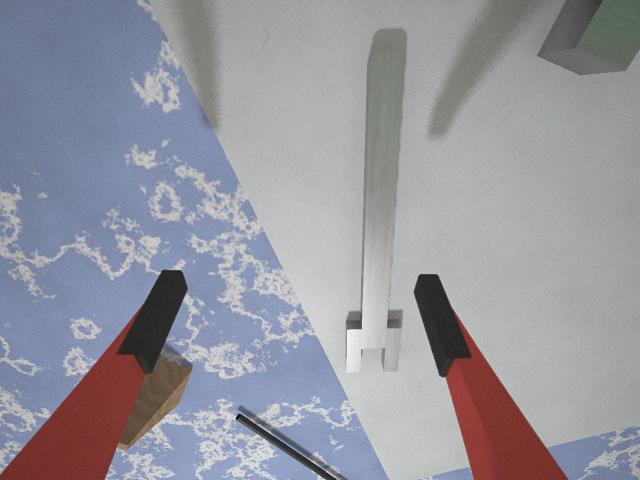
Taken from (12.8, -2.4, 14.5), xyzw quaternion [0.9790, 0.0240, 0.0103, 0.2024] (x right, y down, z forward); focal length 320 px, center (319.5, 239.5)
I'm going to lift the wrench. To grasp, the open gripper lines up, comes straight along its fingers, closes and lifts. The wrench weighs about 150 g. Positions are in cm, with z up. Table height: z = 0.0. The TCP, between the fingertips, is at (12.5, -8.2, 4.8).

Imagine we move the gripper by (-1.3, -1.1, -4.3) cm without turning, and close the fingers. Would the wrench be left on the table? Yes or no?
Yes

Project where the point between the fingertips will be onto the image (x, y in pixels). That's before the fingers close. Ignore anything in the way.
(278, 253)
